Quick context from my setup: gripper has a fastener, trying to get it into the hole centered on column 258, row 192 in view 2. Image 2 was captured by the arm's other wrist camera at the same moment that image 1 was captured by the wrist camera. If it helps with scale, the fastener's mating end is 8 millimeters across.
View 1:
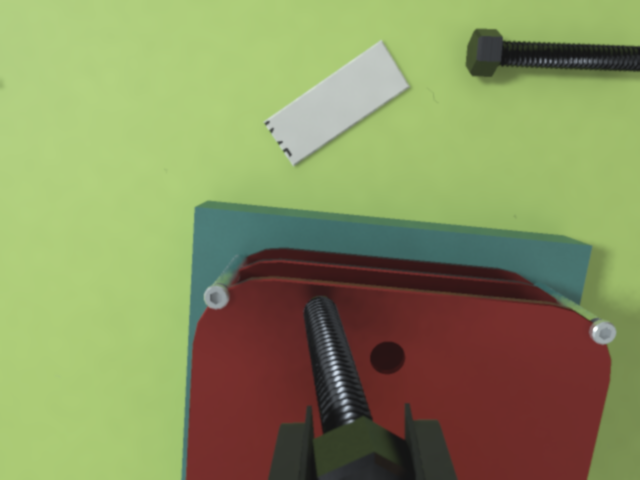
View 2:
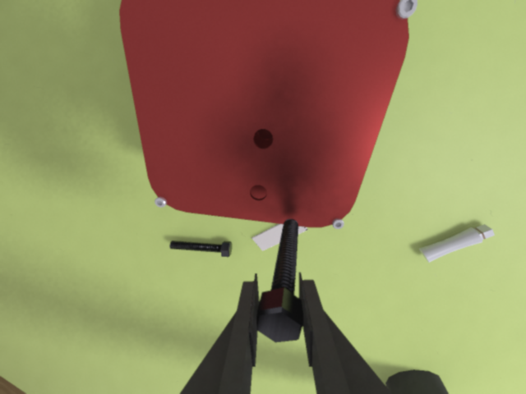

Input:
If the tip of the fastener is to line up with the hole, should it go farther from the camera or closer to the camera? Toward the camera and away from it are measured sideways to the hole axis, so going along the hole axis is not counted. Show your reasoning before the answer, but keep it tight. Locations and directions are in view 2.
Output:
View 2: tip at (290, 224), hole at (258, 192)
View 1: tip at (319, 311), hole at (387, 357)
Let g be the gap along the axis, d the offset away from view 2's camera, and s the offset to the right in view 2
s ≈ 17.5 mm
In view 2 it looks 12.1 mm out along the axis: 0.46 g + 0.87 d - 0.16 s = 12.1
In view 1 it looks -14.3 mm out along the axis: 0.45 g - 0.84 d - 0.31 s = -14.3
Solving: g = 6.2 mm, d = 13.9 mm
Final answer: Closer
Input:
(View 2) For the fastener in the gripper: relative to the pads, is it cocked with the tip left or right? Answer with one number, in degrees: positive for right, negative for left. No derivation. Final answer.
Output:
9
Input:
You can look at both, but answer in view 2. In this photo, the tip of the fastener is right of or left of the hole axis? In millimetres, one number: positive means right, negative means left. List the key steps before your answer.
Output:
Tip at (290, 224), hole at (258, 192)
Gap along the axis ≈ 6.1 mm
Pushed straight in, it lands at (290, 218)
Its miss has a component of 33.8 px right
Scale that way ≈ 1.93 px/mm
Offset = 33.8 / 1.93 = 17.5 mm
Final answer: 17.5
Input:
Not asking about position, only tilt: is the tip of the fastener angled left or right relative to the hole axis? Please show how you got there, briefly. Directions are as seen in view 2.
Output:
Tip at (290, 224)
50 mm back along its center line: (280, 312)
If it were straight, that would be at (296, 323)
The difference has a component of 17.8 px left
At about 3.44 px/mm, that's 17.8 / 3.44 = 5.2 mm
Its tail end leans asin(5.2 / 50) = 6° that way, so its tip points right
Final answer: Right
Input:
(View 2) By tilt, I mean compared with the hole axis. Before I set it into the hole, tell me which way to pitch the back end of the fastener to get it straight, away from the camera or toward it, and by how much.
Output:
Away from the camera by 5°
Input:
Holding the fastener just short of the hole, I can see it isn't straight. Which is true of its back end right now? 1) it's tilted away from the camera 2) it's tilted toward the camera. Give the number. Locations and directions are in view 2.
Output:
2
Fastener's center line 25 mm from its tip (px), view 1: (334, 370)
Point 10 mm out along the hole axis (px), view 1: (393, 377)
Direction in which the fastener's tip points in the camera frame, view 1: [-0.11, -0.27, 0.96]
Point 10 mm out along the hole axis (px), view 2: (256, 202)
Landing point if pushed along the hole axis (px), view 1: (319, 302)
